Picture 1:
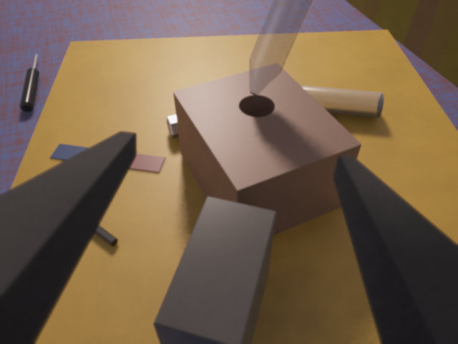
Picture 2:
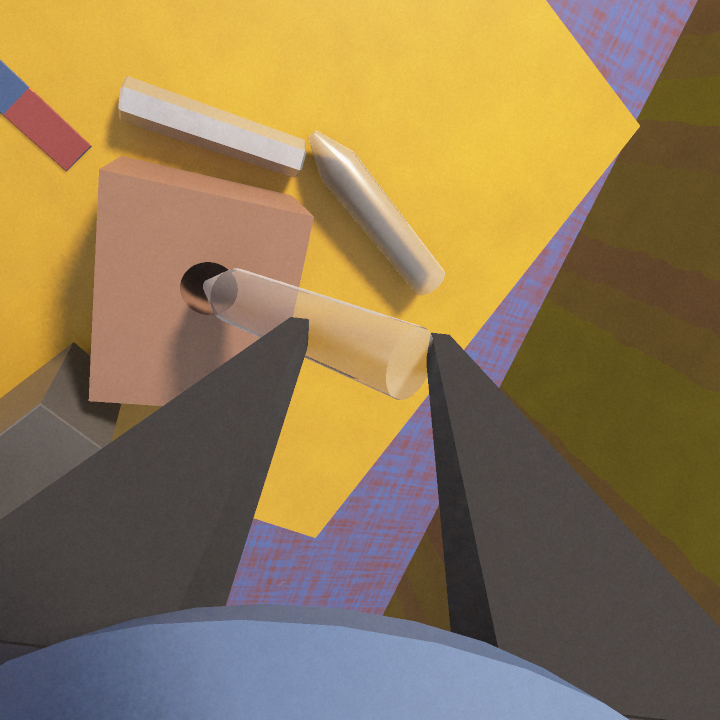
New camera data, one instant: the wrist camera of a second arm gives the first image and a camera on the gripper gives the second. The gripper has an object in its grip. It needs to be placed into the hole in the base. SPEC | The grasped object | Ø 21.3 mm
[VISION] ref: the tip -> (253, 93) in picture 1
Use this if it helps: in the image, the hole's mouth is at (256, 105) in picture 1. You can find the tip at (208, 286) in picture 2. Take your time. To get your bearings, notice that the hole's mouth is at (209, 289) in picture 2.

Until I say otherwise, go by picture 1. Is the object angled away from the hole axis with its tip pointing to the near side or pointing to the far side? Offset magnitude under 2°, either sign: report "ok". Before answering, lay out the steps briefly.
If it were straight, the object would be seen about 54° from end-on
It's seen about 78° from end-on
Its rear end leans 78 - 54 = 24° to the far side, so its tip points to the near side
Answer: Near side
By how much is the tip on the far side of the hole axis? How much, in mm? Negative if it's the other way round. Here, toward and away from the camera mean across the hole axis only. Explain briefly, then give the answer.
Picture 1: tip at (253, 93), hole at (256, 105)
Picture 2: tip at (208, 286), hole at (209, 289)
Let g be the gap along the axis, d the offset away from picture 1's camera, and s the offset to the right in picture 1
s ≈ -2.6 mm
In picture 1 it looks 7.5 mm out along the axis: 0.8 g + 0.61 d = 7.5
In picture 2 it looks -1.3 mm out along the axis: 0.31 g - 0.73 d + 0.61 s = -1.3
Solving: g = 7.3 mm, d = 2.7 mm
Answer: 2.7
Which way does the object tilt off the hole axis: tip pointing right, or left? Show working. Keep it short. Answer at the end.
Tip at (253, 93)
50 mm back along its center line: (285, 15)
If it were straight, that would be at (256, 18)
The difference has a component of 29.9 px right
At about 1.75 px/mm, that's 29.9 / 1.75 = 17.1 mm
Its rear end leans asin(17.1 / 50) = 20° that way, so its tip points left
Answer: Left
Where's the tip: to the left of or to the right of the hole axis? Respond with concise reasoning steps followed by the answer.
Tip at (253, 93), hole at (256, 105)
Gap along the axis ≈ 7.3 mm
Pushed straight in, it lands at (252, 102)
Its miss has a component of 4.0 px left
Scale that way ≈ 1.53 px/mm
Offset = 4.0 / 1.53 = 2.6 mm
Answer: Left
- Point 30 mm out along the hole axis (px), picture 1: (259, 65)
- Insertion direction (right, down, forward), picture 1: [0.01, 0.68, 0.73]
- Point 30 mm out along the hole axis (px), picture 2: (210, 314)
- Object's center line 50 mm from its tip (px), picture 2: (285, 315)
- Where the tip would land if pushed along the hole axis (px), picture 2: (208, 280)
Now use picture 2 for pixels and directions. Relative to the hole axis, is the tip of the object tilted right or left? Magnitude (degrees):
Left, 30°
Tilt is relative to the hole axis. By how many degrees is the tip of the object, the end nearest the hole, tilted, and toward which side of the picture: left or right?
30° to the left
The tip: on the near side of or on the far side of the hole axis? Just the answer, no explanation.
Near side
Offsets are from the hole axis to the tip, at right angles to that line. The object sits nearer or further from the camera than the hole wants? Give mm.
Nearer, 3.8 mm.
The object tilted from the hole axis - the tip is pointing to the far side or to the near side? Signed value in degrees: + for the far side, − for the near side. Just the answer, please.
4
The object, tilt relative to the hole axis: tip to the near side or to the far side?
Far side
